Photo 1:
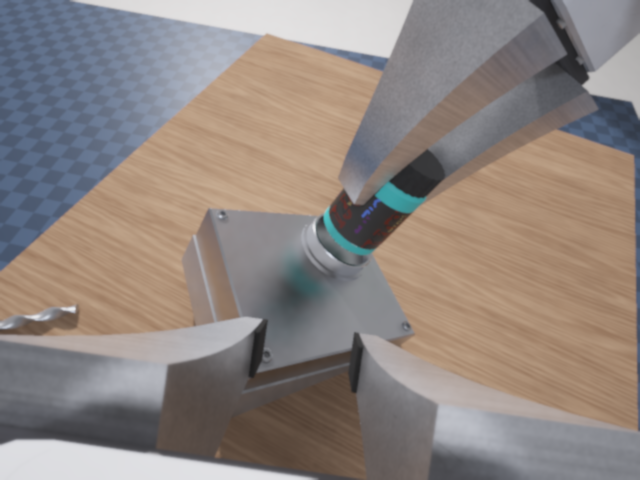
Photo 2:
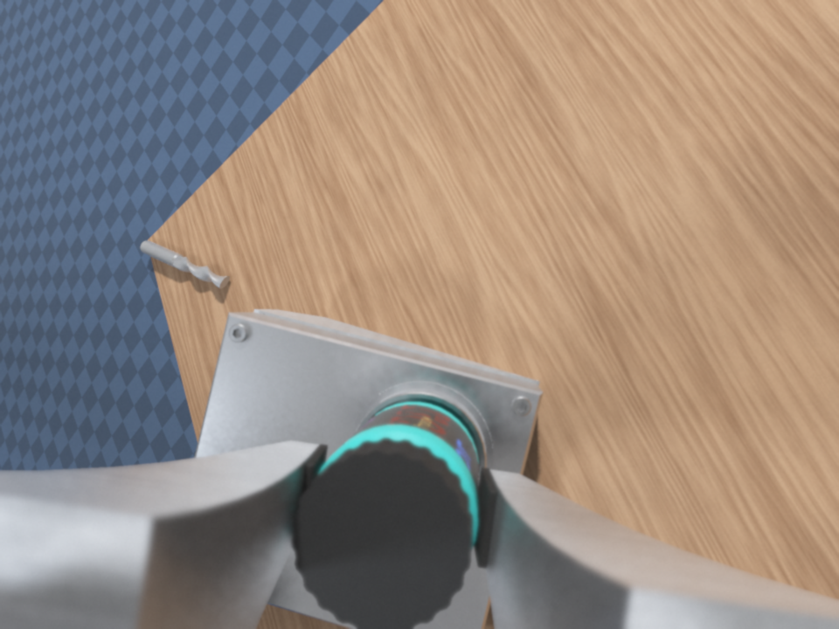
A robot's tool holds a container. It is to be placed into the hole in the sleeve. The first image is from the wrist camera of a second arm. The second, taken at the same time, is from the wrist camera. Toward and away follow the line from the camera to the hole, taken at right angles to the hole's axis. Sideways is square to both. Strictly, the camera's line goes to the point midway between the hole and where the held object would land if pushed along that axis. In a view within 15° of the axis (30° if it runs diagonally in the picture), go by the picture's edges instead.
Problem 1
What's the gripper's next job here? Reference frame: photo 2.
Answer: Shift the container 0.5 mm down in the image. Then slide it straight in.
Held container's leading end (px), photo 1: (349, 231)
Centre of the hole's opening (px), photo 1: (344, 238)
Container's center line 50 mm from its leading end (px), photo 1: (406, 167)
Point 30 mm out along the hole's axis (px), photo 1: (375, 203)
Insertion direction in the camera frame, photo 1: [-0.50, 0.60, 0.62]
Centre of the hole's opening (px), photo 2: (417, 461)
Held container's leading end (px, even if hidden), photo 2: (415, 464)
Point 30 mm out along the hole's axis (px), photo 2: (403, 491)
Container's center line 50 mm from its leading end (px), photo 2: (387, 526)
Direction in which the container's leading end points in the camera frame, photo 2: [0.10, 0.00, 0.99]
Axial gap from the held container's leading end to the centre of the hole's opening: 5.6 mm
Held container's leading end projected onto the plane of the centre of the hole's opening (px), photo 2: (417, 459)
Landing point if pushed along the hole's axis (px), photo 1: (343, 237)
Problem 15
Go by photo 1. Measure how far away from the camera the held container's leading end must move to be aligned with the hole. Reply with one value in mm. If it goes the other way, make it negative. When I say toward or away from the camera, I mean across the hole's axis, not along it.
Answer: -0.3
